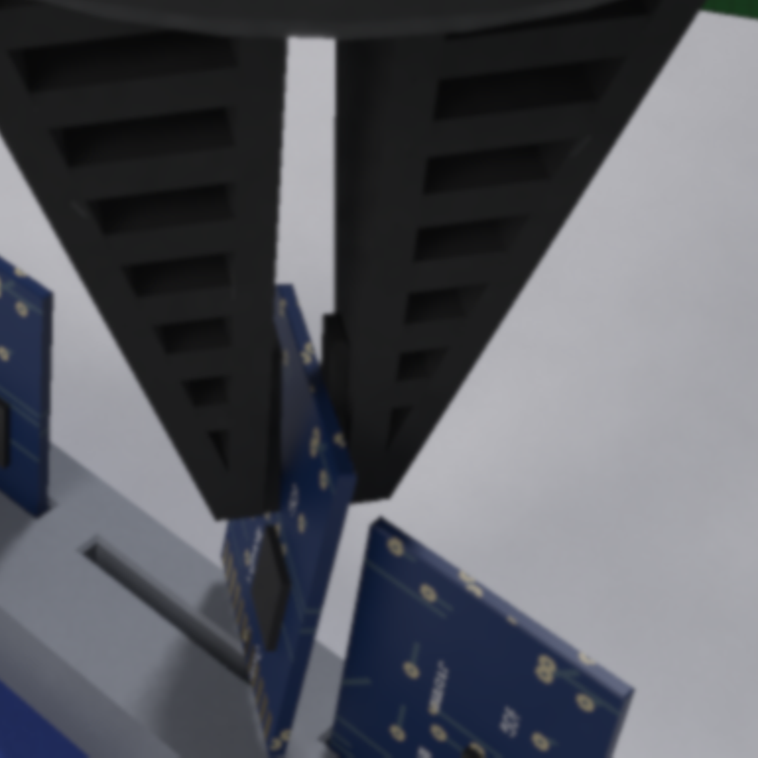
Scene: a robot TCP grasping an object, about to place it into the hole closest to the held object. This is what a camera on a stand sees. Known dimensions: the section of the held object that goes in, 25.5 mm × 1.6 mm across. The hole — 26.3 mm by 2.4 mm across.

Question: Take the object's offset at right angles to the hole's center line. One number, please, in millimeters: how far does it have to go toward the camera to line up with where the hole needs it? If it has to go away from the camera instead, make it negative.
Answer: -5.8 mm

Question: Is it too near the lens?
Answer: Yes

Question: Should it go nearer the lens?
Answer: No

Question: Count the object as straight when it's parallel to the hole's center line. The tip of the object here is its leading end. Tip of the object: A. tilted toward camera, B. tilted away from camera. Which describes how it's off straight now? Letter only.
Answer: A

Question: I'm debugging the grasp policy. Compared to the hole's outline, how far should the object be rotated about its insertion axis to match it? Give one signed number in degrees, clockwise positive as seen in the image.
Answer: -38°

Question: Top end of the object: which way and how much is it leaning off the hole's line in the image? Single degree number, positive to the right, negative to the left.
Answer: 4°

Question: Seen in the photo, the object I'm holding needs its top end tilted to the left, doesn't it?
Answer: Yes

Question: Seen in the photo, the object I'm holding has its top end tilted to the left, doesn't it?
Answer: No

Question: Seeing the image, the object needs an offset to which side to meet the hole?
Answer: The left
